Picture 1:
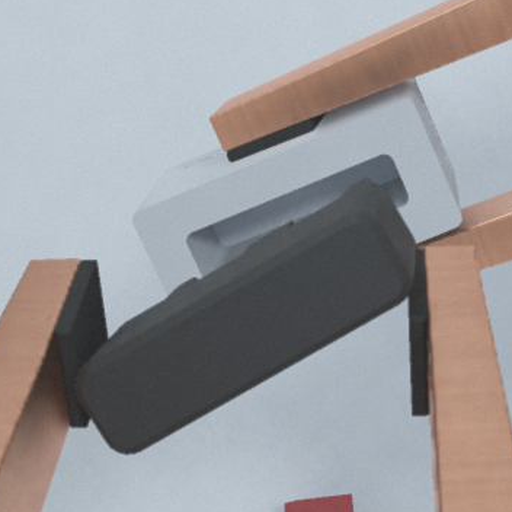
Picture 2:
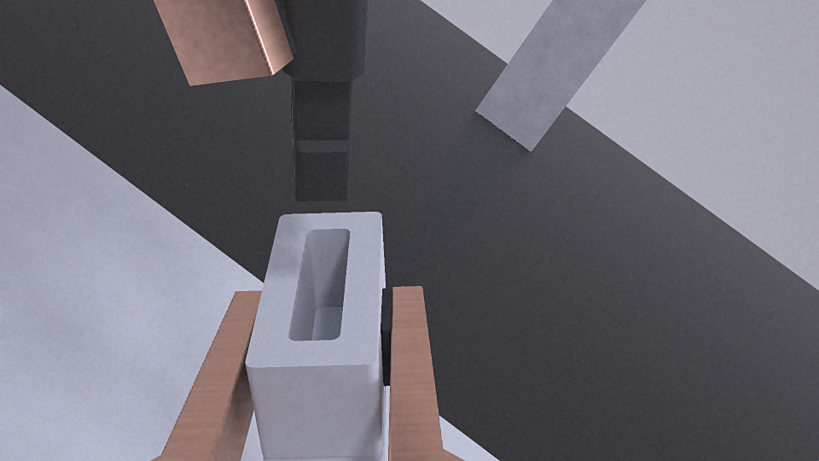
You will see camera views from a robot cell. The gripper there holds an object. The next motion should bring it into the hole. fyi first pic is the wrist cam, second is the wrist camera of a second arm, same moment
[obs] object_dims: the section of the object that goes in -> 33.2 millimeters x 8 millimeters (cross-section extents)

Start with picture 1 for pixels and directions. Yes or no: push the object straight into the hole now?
No. Tilt the object's rear end 4° to the right and 4° further from the camera, pivoting on its leading end. Turn it 8° clockwise, as seen from its rear end. Move the object 2.1 mm further from the camera. Then guide it straight in.

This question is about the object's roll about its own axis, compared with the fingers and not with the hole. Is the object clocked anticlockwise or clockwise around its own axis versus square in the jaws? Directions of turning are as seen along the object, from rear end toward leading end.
Anticlockwise
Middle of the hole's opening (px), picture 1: [297, 219]
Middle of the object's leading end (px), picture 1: [286, 257]
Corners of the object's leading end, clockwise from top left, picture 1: [175, 287], [368, 175], [399, 227], [206, 338]
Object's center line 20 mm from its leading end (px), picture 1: [265, 293]
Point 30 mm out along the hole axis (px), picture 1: [279, 281]
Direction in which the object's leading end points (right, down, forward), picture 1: [0.03, -0.14, 0.99]
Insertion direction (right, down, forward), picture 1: [-0.01, -0.22, 0.97]
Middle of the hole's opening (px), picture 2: [321, 279]
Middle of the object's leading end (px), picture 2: [317, 154]
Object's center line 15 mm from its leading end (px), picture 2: [317, 66]
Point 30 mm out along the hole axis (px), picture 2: [305, 129]
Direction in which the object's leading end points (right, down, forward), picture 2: [-0.06, 0.84, 0.54]
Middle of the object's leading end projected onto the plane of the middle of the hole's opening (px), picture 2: [330, 283]
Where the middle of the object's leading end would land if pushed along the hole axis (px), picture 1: [300, 206]
